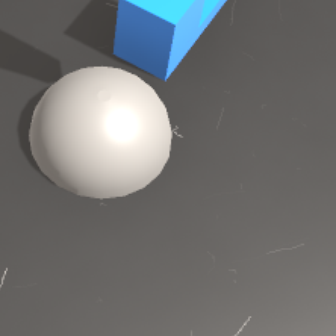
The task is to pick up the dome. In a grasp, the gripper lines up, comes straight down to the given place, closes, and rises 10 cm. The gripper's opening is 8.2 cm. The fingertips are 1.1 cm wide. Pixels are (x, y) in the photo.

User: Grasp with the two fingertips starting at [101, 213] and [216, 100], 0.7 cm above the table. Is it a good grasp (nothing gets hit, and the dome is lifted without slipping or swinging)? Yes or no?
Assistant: No
